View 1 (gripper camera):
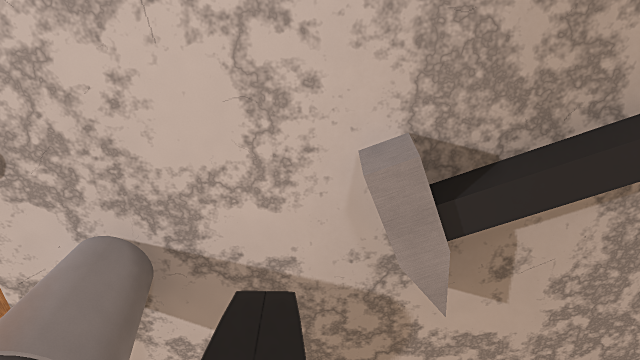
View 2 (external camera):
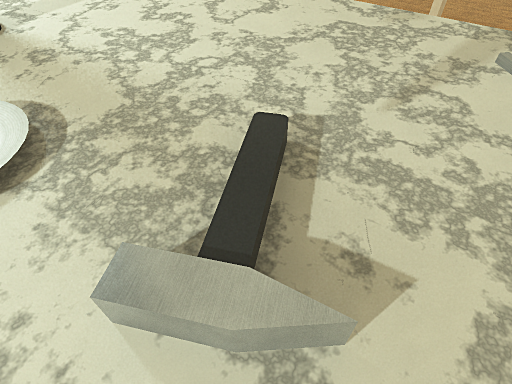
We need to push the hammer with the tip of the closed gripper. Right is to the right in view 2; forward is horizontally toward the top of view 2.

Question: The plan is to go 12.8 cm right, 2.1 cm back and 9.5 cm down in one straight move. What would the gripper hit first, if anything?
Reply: Nothing
